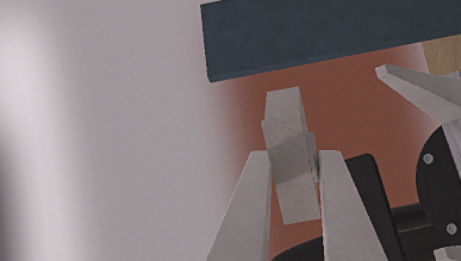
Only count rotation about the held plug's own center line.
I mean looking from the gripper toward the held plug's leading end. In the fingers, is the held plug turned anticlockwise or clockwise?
Anticlockwise

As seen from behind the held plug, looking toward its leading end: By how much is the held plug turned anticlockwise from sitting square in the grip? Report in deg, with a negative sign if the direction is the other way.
11
